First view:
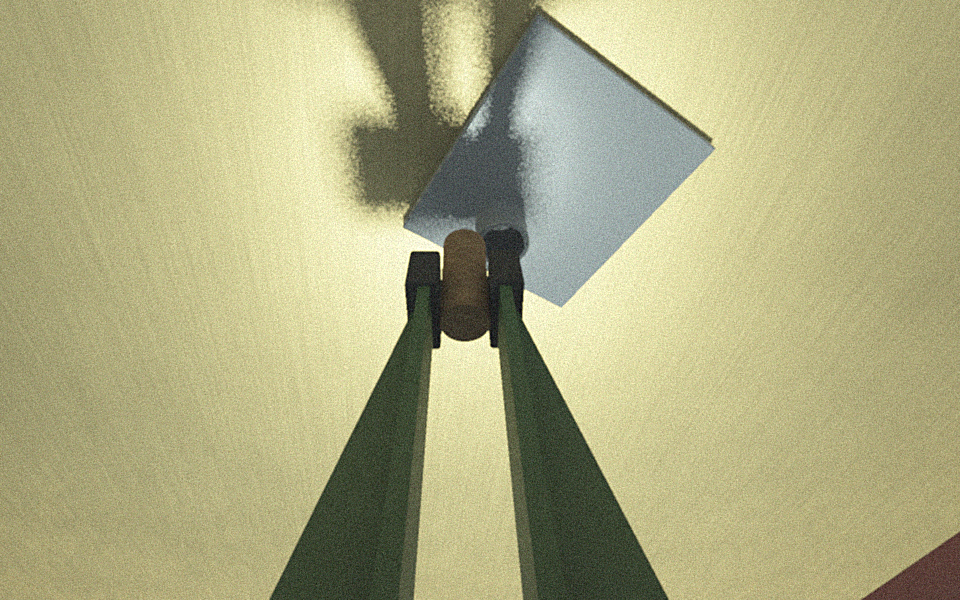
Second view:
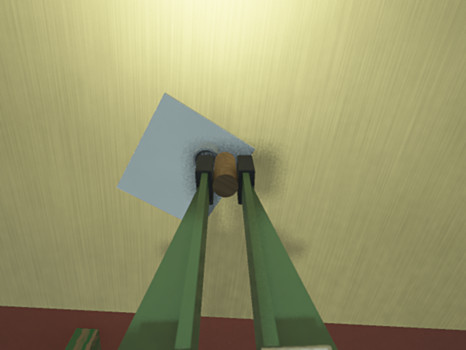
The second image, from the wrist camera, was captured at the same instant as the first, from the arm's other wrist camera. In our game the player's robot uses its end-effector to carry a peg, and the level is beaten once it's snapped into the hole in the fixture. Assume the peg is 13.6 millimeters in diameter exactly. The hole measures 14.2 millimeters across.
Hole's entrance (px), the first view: (503, 245)
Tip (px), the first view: (464, 246)
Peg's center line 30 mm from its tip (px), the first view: (464, 306)
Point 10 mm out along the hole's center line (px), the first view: (505, 263)
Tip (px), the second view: (225, 161)
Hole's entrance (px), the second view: (205, 160)
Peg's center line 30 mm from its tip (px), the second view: (225, 180)
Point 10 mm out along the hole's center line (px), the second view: (204, 165)
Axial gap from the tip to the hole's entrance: 1.6 mm
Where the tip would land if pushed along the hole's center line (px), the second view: (225, 161)
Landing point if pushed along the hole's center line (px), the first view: (464, 243)
